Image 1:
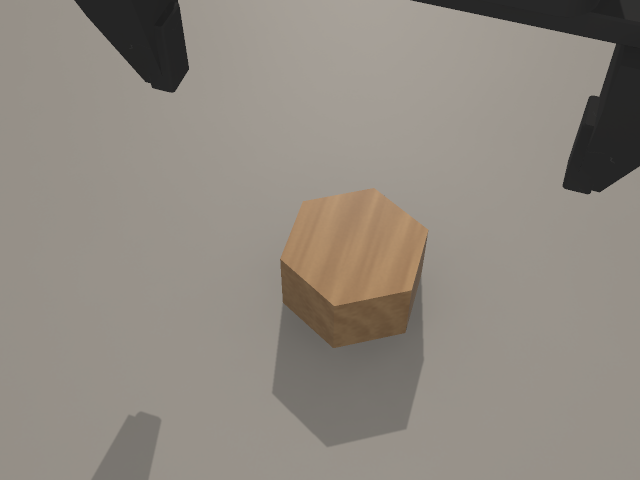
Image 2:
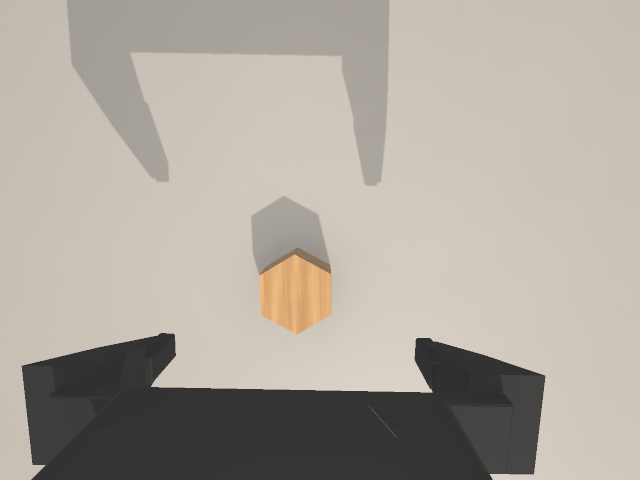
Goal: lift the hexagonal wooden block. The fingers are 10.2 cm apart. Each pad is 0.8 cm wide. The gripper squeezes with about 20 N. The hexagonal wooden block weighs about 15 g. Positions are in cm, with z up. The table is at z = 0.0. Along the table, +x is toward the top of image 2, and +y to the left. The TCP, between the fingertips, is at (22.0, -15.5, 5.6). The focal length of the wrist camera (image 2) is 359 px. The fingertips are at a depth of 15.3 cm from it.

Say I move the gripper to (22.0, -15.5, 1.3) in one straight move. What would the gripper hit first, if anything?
Nothing

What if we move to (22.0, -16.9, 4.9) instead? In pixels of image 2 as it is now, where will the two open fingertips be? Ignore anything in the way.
(213, 338) and (443, 342)

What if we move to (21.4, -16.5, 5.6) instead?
(200, 358) and (438, 362)

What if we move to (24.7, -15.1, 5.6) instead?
(163, 284) and (408, 289)

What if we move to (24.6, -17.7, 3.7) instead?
(235, 274) and (453, 278)

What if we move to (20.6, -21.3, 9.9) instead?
(308, 447) and (635, 454)

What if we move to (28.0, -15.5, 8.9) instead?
(121, 207) and (449, 213)
